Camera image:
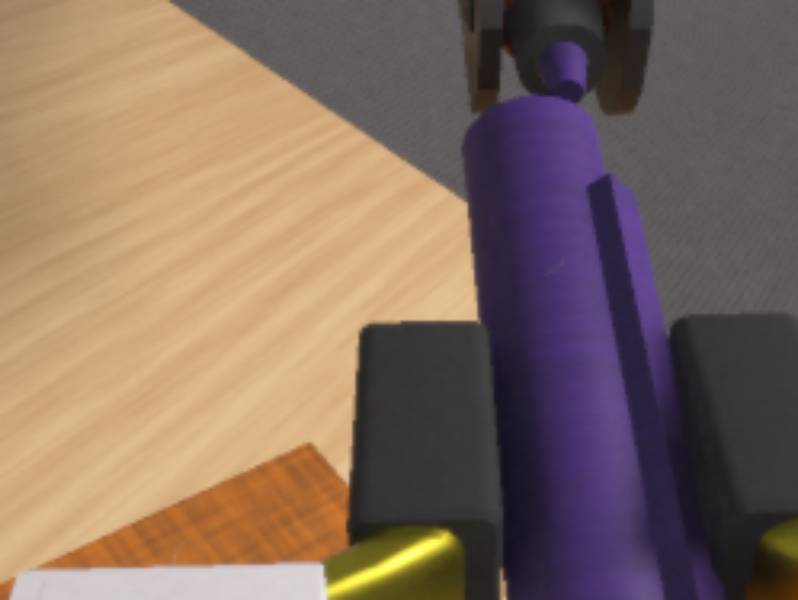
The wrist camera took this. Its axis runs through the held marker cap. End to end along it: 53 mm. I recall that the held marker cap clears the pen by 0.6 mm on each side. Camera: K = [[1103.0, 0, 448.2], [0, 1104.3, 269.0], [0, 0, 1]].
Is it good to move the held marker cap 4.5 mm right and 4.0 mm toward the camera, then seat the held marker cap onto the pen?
No. Tilt the held marker cap's rear end 9 degrees toward the camera, pivoting on its leading end. Then make that move, and guide it straight on.

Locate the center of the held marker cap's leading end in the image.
(529, 143)

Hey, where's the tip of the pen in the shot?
(568, 93)

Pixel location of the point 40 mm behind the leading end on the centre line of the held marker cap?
(585, 519)

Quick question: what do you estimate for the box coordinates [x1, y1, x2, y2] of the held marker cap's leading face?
[462, 93, 596, 189]

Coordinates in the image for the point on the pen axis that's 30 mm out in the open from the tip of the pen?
(612, 312)

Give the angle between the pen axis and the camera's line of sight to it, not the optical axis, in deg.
34 degrees

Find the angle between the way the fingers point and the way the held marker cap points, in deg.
15 degrees

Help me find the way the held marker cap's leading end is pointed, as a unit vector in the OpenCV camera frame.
[-0.06, -0.78, 0.62]

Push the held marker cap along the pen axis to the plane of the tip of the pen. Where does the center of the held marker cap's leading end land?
(527, 135)
